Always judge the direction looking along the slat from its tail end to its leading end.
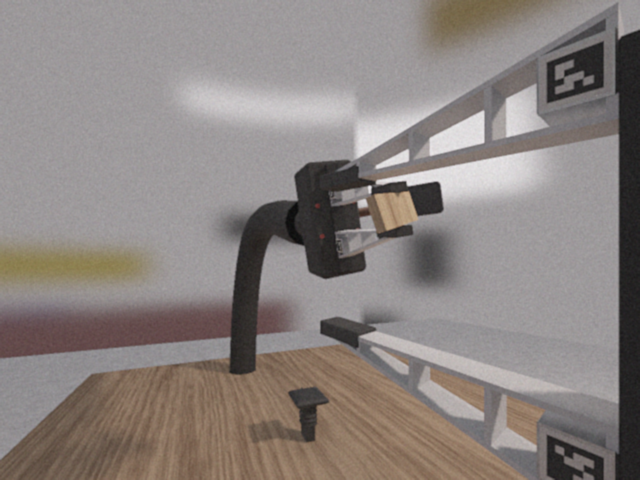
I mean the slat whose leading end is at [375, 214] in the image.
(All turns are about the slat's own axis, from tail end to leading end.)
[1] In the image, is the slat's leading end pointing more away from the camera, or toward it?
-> toward
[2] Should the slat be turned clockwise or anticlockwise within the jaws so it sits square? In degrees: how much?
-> anticlockwise, 11°
